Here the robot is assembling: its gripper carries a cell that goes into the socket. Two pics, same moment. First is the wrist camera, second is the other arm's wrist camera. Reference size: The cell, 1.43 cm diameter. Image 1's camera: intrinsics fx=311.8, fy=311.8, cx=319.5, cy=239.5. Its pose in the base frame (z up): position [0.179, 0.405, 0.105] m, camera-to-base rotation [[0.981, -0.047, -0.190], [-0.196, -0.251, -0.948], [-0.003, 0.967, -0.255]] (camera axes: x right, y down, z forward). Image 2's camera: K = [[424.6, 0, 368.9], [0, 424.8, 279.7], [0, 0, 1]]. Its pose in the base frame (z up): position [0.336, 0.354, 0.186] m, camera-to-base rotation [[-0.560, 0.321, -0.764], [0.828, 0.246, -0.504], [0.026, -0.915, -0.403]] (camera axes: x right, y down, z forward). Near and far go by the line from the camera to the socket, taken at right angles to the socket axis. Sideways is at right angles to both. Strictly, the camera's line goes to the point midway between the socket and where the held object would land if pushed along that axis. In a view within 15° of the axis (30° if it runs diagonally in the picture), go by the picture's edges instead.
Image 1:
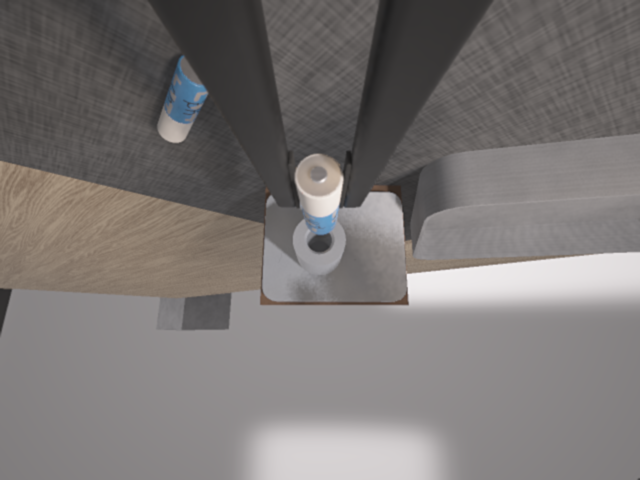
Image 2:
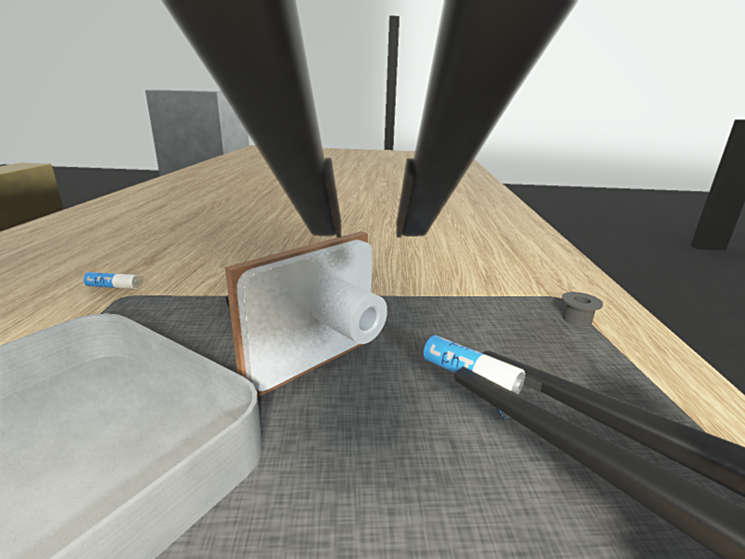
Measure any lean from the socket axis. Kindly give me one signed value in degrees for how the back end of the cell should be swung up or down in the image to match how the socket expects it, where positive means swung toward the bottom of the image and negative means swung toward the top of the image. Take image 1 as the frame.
-3.8°
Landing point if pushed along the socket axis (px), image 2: (368, 315)
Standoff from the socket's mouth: 48 mm
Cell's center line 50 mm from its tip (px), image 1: (318, 175)
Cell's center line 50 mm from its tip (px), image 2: (518, 384)
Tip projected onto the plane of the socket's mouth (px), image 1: (320, 245)
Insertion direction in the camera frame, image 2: [-0.70, -0.30, 0.65]
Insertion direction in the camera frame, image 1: [0.00, 0.26, 0.97]
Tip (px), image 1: (320, 219)
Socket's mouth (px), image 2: (369, 320)
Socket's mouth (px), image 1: (319, 239)
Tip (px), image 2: (431, 347)
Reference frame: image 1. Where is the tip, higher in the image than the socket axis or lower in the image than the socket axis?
Lower
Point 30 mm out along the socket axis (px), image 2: (405, 339)
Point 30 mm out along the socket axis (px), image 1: (319, 224)
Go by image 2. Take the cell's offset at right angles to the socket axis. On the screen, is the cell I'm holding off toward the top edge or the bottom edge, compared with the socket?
top
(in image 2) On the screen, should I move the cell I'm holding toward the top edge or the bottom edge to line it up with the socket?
bottom
